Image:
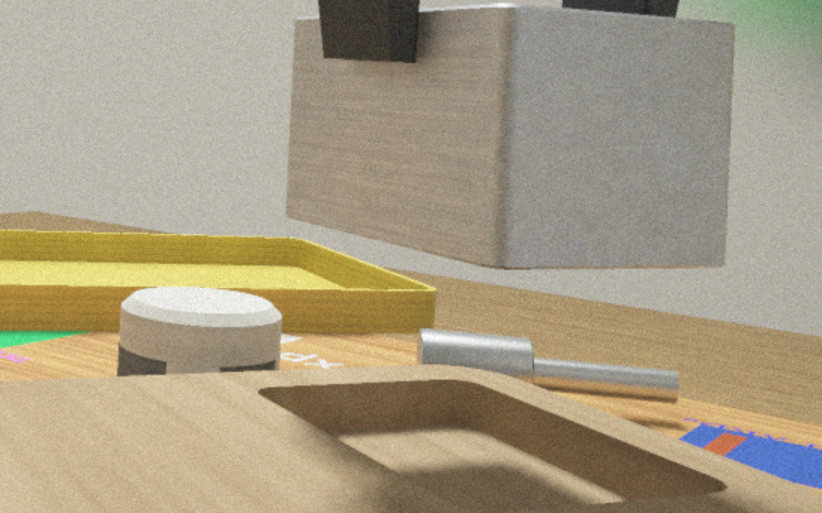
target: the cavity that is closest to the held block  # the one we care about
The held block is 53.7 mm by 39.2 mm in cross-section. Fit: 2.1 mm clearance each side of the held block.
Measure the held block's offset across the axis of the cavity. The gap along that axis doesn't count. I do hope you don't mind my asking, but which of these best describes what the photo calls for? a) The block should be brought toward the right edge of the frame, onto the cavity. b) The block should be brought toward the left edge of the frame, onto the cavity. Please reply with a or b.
b
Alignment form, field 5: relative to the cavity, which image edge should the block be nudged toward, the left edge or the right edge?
Left edge
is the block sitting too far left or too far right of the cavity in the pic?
too far right
